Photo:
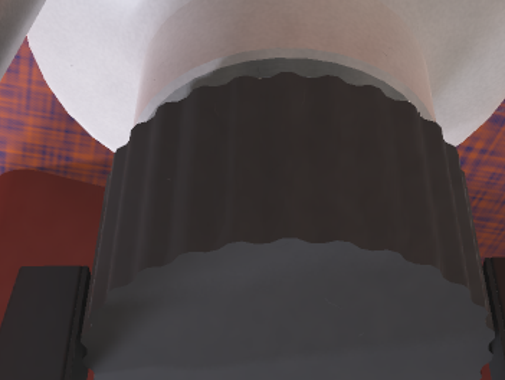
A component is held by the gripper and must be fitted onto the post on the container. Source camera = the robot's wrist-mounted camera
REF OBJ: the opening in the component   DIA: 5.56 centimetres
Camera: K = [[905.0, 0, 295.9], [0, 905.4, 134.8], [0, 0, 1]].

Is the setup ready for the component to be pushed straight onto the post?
Yes. It's lined up and straight, so slide it straight on.
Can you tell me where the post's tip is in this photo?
(285, 167)
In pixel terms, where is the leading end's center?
(286, 202)
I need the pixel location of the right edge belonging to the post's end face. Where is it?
(433, 165)
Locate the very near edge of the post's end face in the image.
(283, 57)
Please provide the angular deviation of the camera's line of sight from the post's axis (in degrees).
49
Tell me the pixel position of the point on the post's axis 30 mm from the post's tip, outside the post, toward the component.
(287, 317)
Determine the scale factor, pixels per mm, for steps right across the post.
5.7
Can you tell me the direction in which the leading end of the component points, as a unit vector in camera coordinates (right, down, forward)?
[-0.02, -0.73, 0.68]
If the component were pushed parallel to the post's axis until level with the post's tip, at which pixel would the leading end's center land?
(285, 167)
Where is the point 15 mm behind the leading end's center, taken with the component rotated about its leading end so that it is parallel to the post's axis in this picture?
(287, 276)
